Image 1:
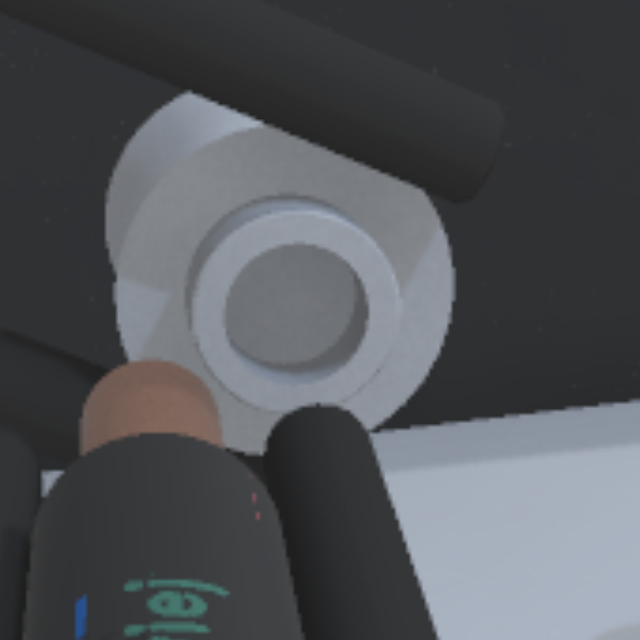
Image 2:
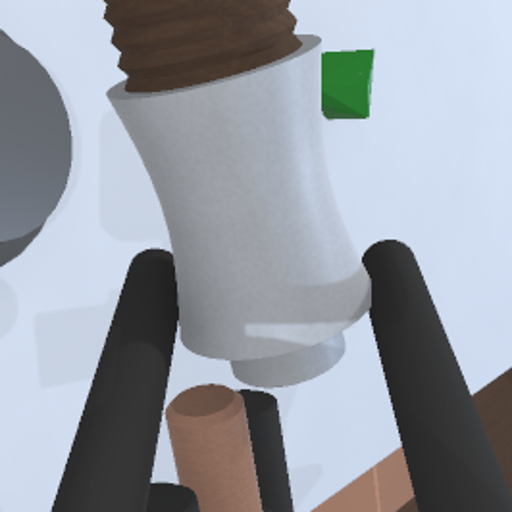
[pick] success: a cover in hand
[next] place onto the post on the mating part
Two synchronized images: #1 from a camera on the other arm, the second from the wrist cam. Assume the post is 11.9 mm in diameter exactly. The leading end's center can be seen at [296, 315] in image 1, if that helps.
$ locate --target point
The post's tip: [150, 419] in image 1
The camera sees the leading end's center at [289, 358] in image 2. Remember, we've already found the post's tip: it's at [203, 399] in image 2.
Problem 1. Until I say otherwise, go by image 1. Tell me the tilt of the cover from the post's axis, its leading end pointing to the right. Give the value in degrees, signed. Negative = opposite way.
2.5

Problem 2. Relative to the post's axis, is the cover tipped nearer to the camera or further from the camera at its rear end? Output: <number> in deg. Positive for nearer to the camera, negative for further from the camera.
-5.2

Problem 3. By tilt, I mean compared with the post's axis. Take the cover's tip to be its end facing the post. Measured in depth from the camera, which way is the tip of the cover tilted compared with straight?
Toward the camera

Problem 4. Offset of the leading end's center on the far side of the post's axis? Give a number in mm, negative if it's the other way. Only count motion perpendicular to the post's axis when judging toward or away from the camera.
-7
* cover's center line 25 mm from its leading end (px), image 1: [265, 258]
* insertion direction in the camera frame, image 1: [0.01, 0.37, -0.93]
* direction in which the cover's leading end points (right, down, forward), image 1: [0.04, 0.27, -0.96]
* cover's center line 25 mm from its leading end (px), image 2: [250, 209]
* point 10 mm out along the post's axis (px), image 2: [191, 340]
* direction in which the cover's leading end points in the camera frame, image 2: [0.24, 0.90, 0.36]
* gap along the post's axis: 1 mm
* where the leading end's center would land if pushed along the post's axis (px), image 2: [290, 364]
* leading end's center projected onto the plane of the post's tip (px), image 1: [297, 318]

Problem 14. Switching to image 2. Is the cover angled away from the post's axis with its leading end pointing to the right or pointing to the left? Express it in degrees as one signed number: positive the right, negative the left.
5.6

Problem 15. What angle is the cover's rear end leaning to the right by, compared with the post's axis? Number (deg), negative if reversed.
-5.6
